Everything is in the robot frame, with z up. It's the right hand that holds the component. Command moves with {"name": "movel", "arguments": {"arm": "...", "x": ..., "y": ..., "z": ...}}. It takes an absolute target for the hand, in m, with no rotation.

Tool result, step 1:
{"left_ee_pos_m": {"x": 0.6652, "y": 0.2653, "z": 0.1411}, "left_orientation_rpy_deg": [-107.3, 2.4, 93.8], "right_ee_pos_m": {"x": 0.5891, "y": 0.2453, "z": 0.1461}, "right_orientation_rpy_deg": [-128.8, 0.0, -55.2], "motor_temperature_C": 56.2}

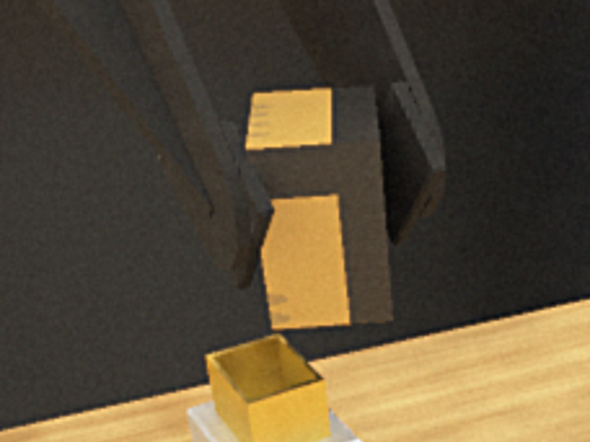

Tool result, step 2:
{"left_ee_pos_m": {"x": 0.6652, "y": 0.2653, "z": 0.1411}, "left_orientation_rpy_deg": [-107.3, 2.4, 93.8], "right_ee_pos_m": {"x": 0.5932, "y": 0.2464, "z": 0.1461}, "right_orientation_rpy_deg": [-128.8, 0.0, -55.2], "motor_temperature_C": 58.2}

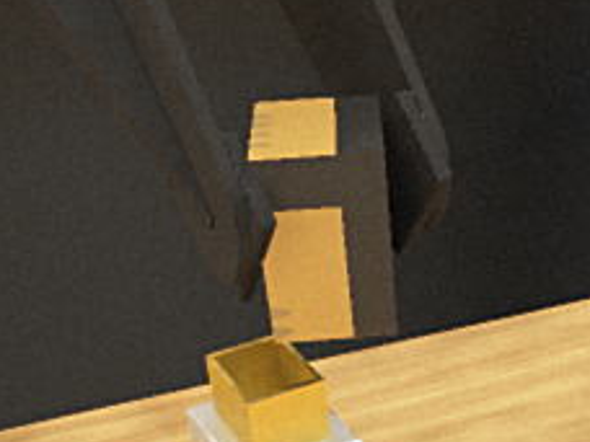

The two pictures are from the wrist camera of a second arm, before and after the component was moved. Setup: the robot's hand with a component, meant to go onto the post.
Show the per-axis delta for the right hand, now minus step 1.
{"x": 0.0041, "y": 0.0011, "z": 0.0000}

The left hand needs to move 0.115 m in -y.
{"name": "movel", "arguments": {"arm": "left", "x": 0.6652, "y": 0.1503, "z": 0.1411}}
